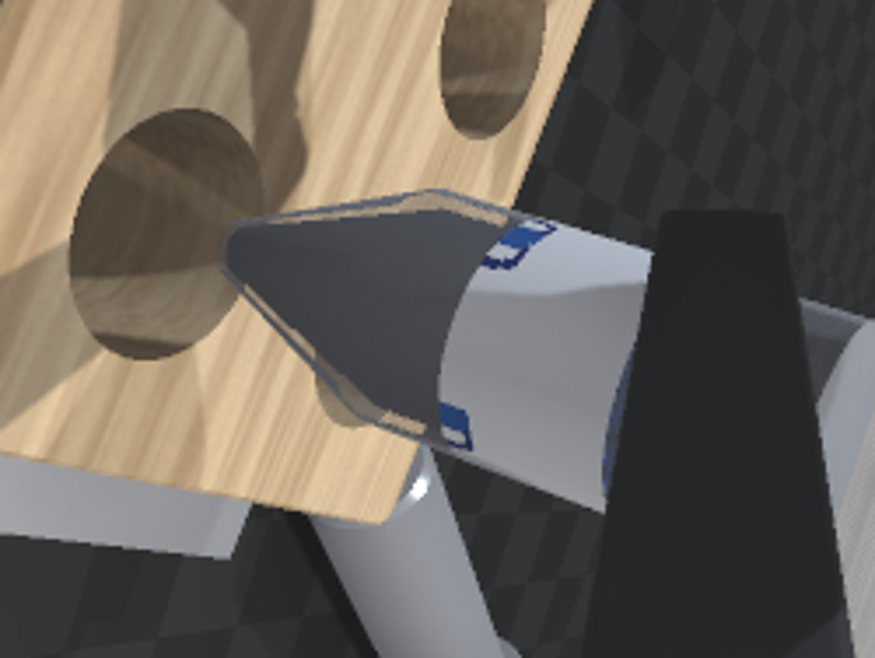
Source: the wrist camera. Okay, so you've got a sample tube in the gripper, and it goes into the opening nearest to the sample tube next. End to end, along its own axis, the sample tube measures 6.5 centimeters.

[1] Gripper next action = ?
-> It's lined up and straight, so slide it straight in.

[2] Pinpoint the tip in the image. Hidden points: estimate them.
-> [236, 248]

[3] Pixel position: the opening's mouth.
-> [174, 236]

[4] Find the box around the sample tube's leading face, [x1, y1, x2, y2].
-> [215, 219, 257, 276]

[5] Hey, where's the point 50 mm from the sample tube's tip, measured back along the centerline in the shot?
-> [680, 399]

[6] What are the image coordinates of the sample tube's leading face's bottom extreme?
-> [227, 276]

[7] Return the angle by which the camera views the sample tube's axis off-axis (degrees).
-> 52°

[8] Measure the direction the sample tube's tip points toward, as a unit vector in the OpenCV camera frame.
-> [-0.91, -0.31, 0.29]

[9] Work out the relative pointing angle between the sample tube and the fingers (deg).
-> 65°

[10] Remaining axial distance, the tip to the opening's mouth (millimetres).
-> 7.0 mm

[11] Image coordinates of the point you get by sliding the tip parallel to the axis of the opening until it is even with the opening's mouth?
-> [182, 229]

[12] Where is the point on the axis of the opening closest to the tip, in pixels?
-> [229, 255]
